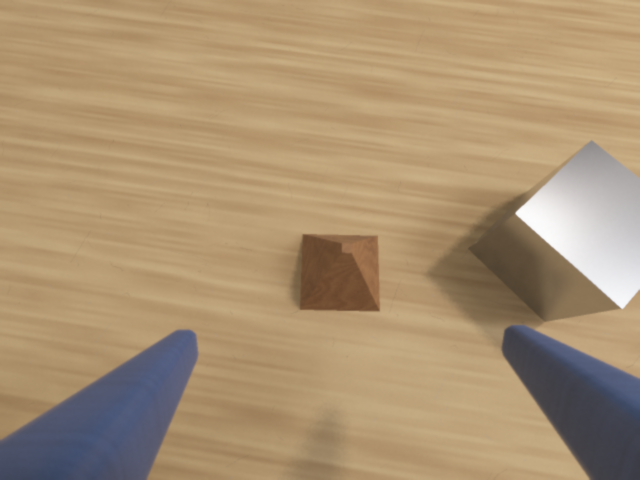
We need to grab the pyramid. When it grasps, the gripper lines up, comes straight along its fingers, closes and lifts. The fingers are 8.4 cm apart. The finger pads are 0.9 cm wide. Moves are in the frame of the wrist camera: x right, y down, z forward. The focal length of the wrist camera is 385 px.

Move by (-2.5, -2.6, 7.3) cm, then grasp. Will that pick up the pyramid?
Yes
